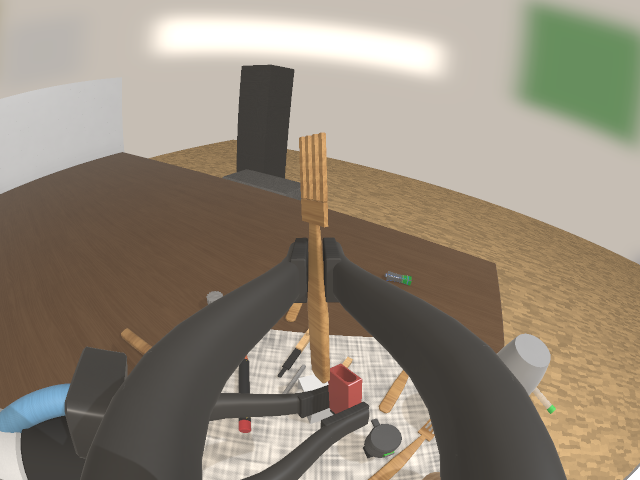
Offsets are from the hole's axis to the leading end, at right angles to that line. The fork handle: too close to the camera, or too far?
Too close
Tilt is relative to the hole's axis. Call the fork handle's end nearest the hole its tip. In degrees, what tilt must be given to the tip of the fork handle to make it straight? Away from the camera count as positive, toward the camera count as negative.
-4°
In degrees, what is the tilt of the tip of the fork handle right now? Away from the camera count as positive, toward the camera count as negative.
+4°
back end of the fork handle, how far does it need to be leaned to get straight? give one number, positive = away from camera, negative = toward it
+4°
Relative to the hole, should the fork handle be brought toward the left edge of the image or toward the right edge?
It should be brought toward the right edge.
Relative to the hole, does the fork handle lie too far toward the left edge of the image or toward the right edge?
It lies too far toward the left edge.
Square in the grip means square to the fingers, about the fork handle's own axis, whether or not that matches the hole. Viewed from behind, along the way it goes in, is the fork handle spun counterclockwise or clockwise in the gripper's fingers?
counterclockwise
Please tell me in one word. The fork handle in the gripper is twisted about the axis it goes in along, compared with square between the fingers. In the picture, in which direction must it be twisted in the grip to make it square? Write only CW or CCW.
CW
